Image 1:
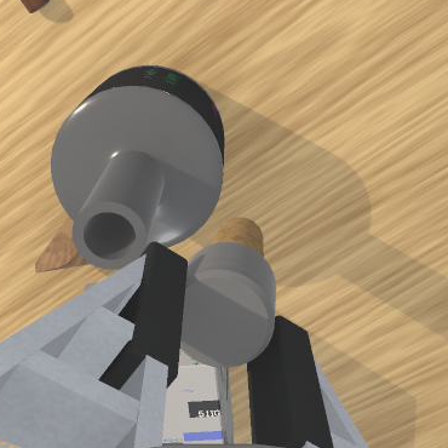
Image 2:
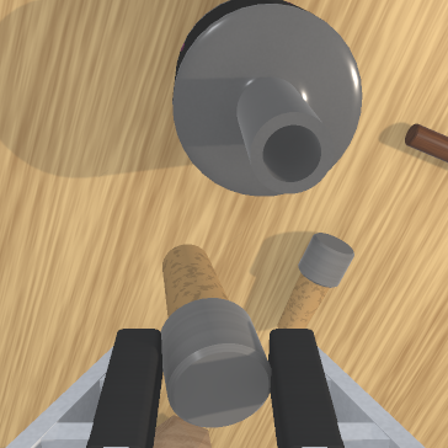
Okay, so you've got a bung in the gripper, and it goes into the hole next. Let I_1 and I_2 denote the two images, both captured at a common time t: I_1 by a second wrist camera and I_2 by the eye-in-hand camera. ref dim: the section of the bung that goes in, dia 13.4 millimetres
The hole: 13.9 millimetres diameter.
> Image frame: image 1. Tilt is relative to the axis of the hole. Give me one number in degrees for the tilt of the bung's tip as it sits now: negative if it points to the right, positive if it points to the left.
-7°
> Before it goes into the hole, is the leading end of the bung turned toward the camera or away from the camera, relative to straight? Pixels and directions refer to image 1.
away
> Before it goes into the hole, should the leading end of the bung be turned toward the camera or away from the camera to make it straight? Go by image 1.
toward
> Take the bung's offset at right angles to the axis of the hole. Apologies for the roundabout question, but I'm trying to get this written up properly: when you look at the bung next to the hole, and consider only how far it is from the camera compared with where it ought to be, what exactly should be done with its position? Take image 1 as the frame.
Move it farther from the camera
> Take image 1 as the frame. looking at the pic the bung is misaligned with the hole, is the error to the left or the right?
to the right
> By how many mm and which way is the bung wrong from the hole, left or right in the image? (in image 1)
32.5 mm right
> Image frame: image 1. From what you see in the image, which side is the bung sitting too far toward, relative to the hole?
The right
